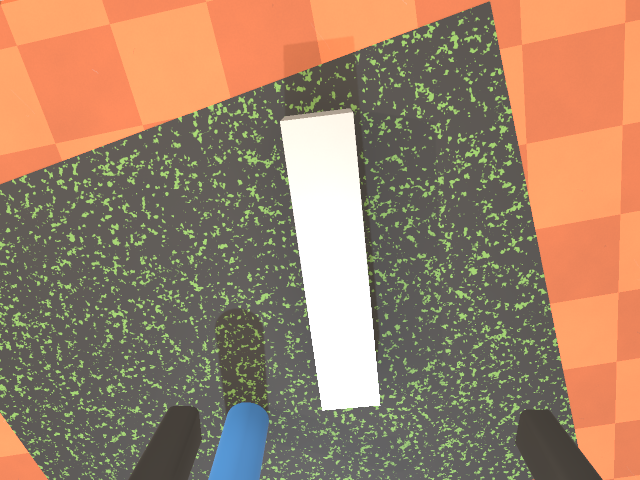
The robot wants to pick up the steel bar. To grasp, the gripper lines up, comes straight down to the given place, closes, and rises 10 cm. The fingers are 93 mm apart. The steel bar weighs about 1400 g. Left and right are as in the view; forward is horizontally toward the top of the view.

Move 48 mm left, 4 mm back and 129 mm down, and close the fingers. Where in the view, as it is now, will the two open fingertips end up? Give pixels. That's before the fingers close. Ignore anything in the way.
(176, 265) and (340, 266)

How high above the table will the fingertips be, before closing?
16 mm

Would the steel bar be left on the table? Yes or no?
Yes

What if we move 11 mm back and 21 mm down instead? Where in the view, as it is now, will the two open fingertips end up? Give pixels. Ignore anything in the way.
(219, 408) and (488, 410)

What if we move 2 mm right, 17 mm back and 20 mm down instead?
(225, 422) and (493, 425)

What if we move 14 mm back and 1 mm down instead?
(205, 458) and (509, 461)

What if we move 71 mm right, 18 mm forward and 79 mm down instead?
(403, 265) and (614, 266)
